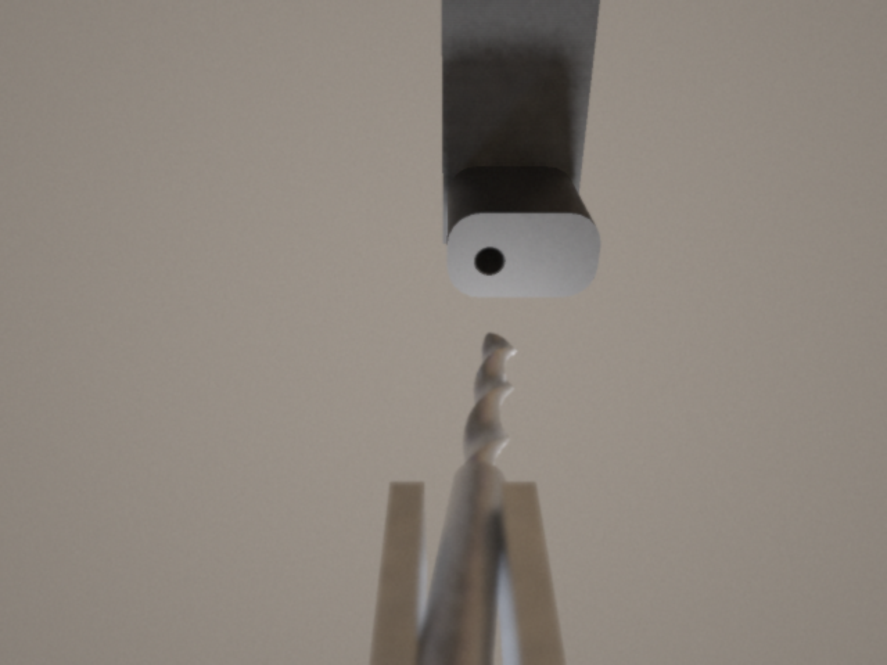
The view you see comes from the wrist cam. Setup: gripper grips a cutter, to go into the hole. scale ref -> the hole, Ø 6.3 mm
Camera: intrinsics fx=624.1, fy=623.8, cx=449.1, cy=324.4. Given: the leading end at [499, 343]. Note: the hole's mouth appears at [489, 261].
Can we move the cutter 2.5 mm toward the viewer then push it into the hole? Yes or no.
No. Swing the cutter's tail end 6° to the right and 12° away from the viewer, pivoting on its leading end. Then make that move, and push it straight in.

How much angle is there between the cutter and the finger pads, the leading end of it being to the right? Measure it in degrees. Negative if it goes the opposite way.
7
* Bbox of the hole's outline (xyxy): [475, 248, 503, 274]
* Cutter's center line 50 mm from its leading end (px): [474, 517]
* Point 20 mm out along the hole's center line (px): [495, 305]
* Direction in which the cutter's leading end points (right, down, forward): [0.13, -0.34, 0.93]
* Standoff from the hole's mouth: 29.9 mm
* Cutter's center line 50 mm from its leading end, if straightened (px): [530, 584]
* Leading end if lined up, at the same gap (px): [498, 332]
